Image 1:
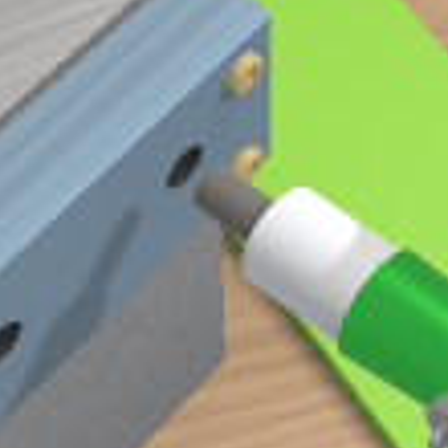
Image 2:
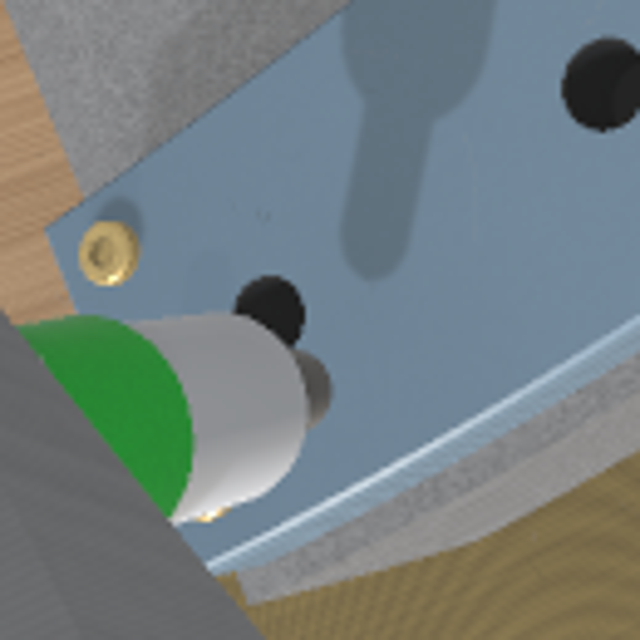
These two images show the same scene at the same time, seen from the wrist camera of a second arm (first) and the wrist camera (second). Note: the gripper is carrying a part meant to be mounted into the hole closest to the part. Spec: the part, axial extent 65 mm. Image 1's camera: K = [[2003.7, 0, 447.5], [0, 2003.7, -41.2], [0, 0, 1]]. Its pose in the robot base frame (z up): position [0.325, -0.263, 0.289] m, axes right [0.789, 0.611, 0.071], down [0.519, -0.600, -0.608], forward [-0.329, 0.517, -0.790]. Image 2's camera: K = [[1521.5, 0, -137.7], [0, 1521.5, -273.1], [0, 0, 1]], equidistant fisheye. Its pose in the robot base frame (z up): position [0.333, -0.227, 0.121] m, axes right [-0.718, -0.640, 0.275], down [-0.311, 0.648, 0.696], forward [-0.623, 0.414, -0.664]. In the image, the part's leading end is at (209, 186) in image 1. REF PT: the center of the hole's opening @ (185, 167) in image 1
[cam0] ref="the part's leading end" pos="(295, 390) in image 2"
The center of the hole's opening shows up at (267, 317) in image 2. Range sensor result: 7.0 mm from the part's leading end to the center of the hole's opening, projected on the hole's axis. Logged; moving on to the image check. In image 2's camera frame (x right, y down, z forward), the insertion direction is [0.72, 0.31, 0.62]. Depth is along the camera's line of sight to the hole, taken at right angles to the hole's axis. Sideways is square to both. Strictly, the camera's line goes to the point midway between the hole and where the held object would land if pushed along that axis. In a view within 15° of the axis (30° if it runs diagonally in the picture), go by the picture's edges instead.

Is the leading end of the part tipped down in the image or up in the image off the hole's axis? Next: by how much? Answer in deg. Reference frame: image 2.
Up, 5 degrees
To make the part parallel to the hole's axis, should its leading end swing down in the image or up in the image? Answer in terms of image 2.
Down
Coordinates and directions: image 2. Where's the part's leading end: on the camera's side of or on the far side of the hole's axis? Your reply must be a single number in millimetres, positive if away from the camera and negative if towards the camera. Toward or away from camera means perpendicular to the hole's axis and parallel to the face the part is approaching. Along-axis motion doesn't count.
-6.4
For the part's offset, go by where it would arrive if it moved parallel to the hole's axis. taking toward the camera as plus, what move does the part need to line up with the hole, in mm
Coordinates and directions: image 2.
-6.4 mm
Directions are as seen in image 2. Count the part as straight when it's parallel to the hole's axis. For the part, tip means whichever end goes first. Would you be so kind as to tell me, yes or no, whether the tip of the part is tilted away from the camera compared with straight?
Yes
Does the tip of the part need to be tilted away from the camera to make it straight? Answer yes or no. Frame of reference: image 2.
no
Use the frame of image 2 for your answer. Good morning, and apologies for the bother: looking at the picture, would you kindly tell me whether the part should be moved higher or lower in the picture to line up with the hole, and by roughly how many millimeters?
Higher, by 5.1 mm
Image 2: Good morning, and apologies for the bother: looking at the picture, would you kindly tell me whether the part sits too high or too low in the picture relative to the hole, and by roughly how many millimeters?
Too low, by 5.1 mm
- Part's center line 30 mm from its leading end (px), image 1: (423, 334)
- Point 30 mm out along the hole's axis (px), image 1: (389, 319)
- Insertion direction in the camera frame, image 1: [-0.79, -0.52, 0.33]
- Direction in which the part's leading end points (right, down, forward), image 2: [0.68, 0.25, 0.69]
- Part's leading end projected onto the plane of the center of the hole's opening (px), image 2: (346, 387)
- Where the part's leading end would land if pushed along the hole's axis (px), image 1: (162, 151)
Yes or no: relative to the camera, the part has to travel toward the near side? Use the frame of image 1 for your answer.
No
